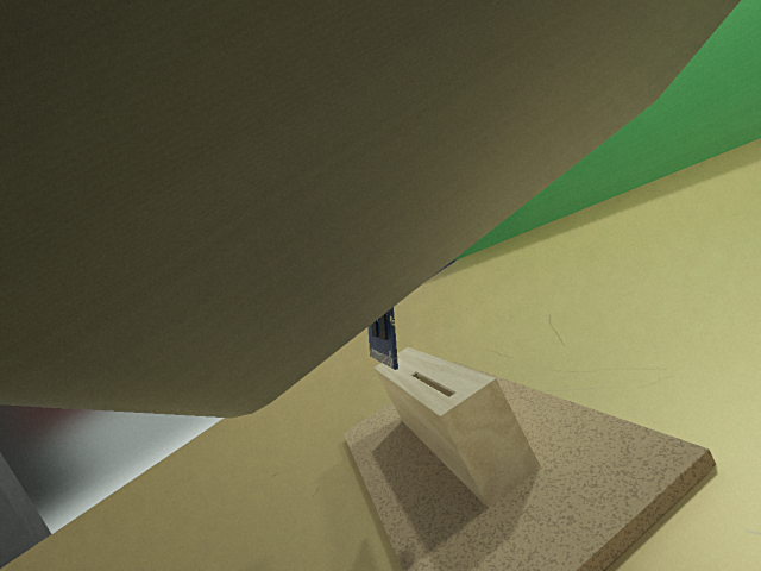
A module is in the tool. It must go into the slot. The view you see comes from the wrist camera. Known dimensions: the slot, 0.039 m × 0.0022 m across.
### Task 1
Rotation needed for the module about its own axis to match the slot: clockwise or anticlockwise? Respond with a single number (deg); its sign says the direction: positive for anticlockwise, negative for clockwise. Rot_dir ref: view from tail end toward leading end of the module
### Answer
0
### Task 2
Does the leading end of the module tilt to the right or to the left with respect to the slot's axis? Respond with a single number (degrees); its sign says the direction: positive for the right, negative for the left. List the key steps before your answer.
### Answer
Leading end at [382, 362]
10 mm back along its center line: [380, 336]
If it were straight, that would be at [370, 340]
The difference has a component of 10.1 px to the right
At about 2.54 px/mm, that's 10.1 / 2.54 = 4.0 mm
Its tail end leans asin(4.0 / 10) = 24° that way, so its leading end points to the left
=> -24
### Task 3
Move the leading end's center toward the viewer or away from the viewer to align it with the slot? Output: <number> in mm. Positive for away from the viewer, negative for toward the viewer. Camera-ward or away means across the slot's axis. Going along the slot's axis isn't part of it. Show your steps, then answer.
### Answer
Leading end at [382, 362], slot at [430, 382]
Gap along the axis ≈ 15.4 mm
Pushed straight in, it lands at [400, 395]
Its miss has a component of 2.5 px away from the viewer
Scale that way ≈ 0.94 px/mm
Offset = 2.5 / 0.94 = 2.7 mm
=> -2.7
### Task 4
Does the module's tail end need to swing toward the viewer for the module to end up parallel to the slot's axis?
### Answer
Yes
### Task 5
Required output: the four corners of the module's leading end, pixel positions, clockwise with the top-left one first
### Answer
[370, 356], [373, 356], [398, 369], [394, 370]
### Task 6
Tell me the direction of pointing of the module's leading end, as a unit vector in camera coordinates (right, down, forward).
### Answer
[0.08, 1.00, -0.05]
